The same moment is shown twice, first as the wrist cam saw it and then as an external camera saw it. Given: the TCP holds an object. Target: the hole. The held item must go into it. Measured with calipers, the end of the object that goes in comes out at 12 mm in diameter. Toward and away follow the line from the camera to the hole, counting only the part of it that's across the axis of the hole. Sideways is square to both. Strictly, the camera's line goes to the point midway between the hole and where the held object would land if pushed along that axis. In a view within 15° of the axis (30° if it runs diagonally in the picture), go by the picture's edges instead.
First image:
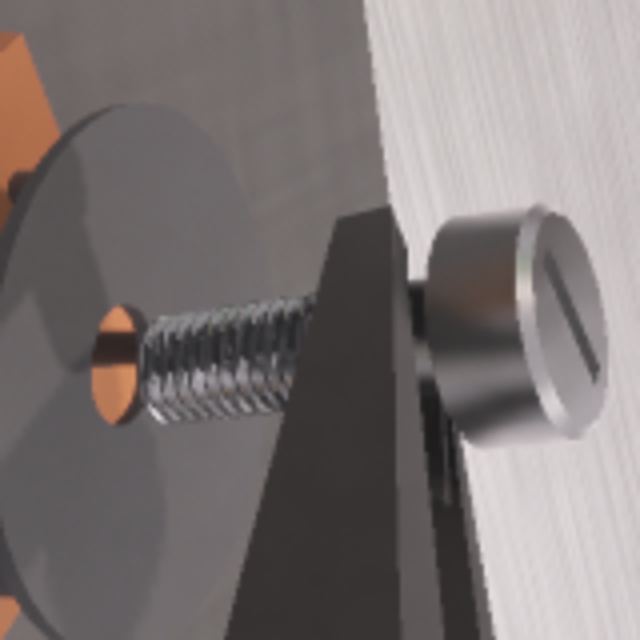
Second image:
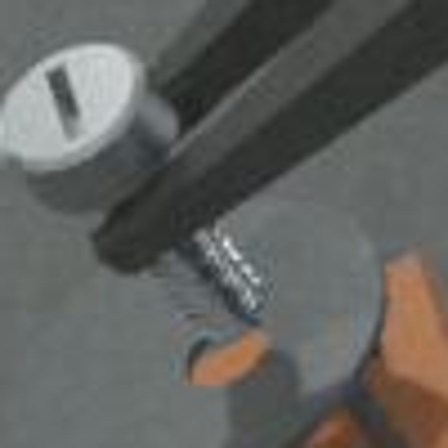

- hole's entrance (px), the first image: (123, 364)
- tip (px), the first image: (165, 370)
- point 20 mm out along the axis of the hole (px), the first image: (271, 361)
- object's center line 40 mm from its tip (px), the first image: (483, 328)
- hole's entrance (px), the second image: (226, 351)
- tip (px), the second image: (228, 309)
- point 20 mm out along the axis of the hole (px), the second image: (163, 263)
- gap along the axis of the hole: 9 mm
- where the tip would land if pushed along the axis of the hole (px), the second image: (255, 348)
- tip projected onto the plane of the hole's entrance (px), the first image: (98, 371)

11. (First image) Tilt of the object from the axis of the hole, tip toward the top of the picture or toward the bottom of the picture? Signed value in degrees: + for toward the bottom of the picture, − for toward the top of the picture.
5

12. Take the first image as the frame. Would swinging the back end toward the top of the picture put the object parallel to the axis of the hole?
no

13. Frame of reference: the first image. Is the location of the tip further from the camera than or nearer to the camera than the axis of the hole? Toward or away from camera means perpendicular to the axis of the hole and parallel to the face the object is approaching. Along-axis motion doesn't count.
nearer

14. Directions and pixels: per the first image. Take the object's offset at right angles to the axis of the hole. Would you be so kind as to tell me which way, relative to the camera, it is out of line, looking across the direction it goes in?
Toward the camera
